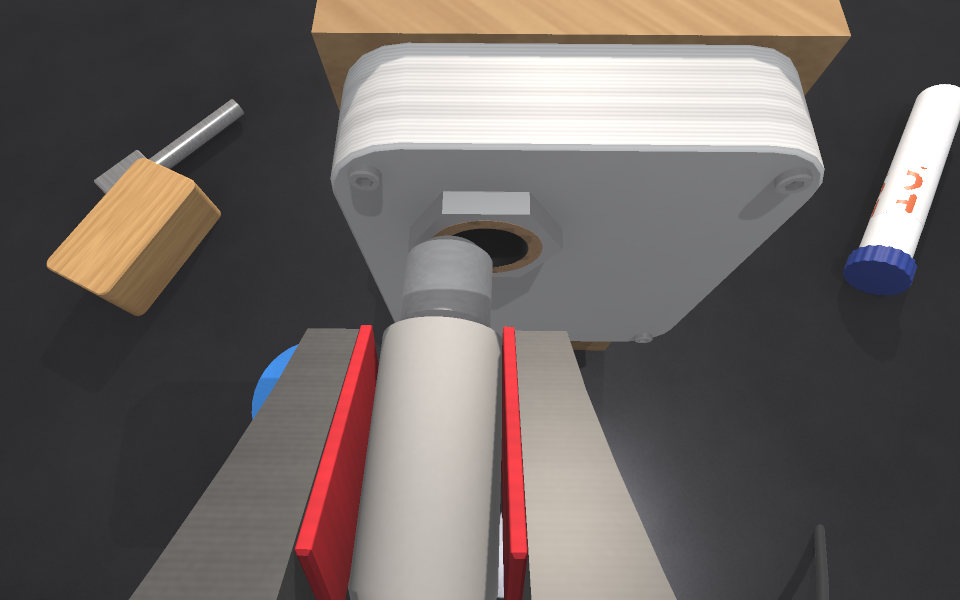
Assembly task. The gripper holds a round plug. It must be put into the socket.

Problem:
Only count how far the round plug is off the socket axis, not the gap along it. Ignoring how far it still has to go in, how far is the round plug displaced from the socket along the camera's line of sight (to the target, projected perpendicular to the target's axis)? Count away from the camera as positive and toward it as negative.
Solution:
-2 mm

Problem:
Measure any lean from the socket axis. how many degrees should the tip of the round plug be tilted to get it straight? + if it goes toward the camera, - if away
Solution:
+5°

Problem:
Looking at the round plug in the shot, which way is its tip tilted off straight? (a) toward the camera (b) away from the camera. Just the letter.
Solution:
b

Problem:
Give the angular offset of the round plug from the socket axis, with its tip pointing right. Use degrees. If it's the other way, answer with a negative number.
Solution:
2

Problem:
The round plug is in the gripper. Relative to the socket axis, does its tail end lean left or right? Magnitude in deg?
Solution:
left, 2°

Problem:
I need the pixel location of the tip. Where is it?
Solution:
[450, 252]

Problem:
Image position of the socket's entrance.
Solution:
[485, 249]

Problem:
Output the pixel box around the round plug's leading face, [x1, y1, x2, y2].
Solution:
[421, 235, 480, 267]

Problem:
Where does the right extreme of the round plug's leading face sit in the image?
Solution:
[480, 253]

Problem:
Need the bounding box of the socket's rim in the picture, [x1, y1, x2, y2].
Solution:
[442, 228, 528, 267]

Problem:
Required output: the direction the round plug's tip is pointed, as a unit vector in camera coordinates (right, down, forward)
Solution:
[0.04, -0.89, 0.46]

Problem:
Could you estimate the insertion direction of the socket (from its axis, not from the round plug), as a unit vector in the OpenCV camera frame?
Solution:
[0.01, -0.93, 0.37]

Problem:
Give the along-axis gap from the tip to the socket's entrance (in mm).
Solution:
2 mm

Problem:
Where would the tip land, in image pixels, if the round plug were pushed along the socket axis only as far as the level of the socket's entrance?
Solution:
[451, 242]

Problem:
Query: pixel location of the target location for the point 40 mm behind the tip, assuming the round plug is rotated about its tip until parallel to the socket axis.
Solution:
[439, 561]
